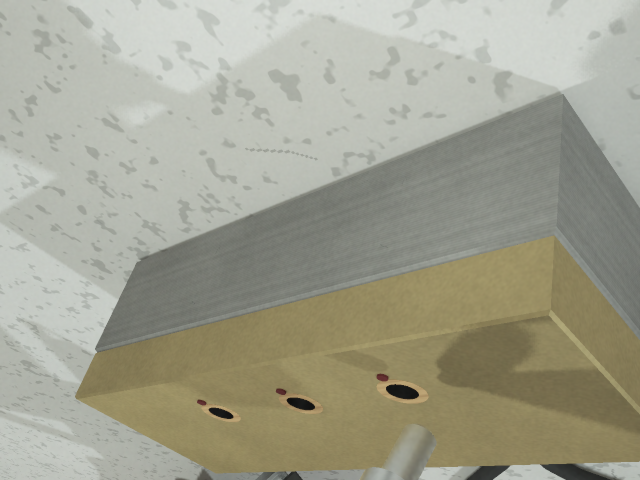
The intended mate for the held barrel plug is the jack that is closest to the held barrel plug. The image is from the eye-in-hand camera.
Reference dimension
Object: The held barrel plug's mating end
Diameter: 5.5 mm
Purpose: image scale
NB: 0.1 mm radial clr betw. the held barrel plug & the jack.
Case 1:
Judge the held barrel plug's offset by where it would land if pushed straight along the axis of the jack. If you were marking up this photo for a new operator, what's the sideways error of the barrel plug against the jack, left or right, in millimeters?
Right, 4.3 mm
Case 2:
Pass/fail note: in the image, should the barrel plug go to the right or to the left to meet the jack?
To the left
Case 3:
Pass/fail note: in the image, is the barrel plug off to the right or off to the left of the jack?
Off to the right
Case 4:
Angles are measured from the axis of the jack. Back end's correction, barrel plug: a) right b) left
a
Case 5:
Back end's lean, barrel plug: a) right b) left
b
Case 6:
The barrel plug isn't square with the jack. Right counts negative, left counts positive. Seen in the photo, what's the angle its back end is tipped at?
16°
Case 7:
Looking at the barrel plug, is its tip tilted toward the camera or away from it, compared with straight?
away
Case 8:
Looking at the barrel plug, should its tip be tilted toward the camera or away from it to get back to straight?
toward
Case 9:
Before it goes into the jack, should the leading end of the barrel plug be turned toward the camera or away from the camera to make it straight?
toward
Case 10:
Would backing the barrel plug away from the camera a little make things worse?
No
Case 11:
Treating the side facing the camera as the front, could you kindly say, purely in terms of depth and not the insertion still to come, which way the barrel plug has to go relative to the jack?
Toward the back
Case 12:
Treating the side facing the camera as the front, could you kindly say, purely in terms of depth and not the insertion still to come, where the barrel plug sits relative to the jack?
In front of it
